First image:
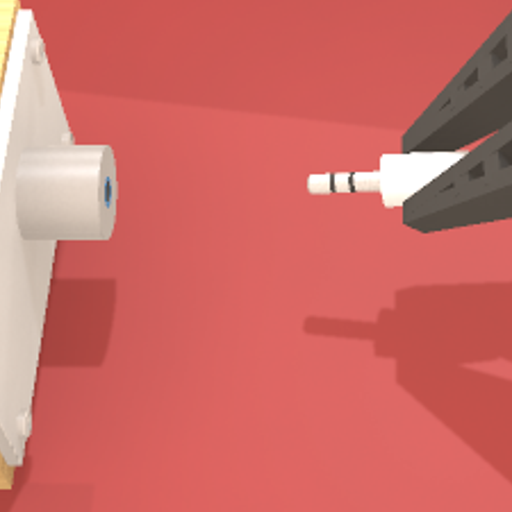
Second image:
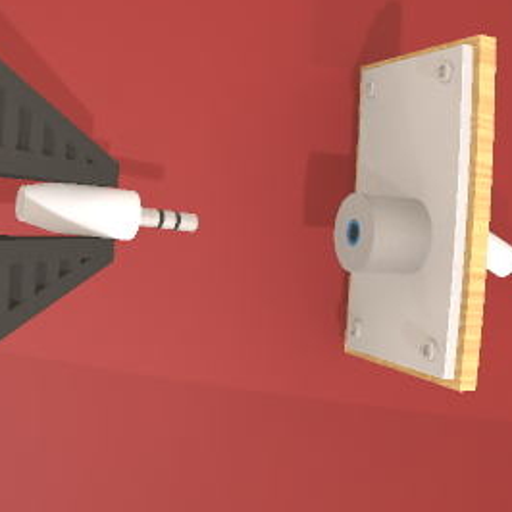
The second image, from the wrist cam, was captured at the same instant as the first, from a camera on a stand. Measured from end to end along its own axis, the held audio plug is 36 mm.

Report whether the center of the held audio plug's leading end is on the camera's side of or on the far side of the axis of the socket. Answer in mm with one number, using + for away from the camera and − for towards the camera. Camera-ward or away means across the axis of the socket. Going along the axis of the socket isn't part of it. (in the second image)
-2
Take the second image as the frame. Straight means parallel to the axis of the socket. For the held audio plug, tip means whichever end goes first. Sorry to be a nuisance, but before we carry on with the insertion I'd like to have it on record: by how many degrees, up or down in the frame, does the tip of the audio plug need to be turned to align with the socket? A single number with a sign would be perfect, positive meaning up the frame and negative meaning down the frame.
+3°
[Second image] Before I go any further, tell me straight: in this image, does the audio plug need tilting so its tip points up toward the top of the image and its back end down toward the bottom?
Yes
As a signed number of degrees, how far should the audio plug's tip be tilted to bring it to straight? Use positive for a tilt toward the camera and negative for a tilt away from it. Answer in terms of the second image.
+9°
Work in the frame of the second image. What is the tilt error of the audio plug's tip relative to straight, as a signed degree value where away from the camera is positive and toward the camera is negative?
+9°
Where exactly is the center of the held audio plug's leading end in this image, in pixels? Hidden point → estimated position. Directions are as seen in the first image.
(308, 184)
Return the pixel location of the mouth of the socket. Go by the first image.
(107, 192)
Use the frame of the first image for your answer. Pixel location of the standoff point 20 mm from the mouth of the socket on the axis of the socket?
(216, 191)
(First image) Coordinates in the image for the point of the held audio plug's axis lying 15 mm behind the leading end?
(390, 180)
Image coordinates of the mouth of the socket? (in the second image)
(353, 232)
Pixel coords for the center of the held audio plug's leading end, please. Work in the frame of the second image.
(195, 223)
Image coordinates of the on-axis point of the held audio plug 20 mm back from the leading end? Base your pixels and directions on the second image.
(101, 212)
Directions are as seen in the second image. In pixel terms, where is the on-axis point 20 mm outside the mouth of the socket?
(270, 227)
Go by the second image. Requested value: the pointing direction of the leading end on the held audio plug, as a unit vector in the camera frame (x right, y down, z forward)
[0.86, 0.09, 0.50]
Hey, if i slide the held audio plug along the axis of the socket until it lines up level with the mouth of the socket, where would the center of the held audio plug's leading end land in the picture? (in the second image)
(358, 232)
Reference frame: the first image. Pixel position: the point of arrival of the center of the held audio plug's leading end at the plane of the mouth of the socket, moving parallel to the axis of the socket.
(105, 186)
